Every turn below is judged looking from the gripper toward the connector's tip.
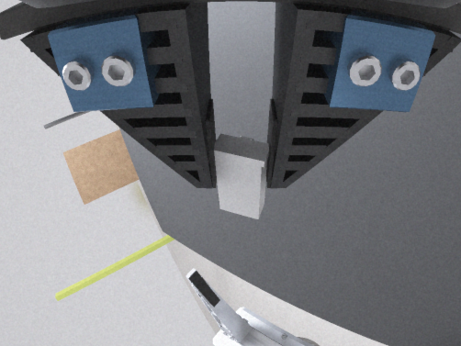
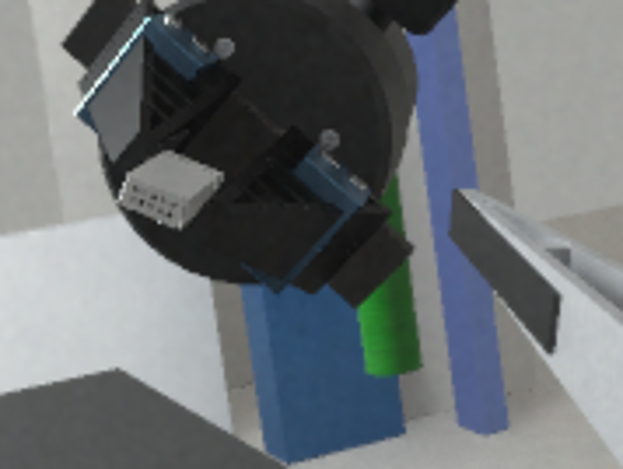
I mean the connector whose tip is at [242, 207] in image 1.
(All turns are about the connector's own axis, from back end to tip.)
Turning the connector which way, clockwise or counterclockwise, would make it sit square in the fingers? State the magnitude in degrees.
Counterclockwise, 19°
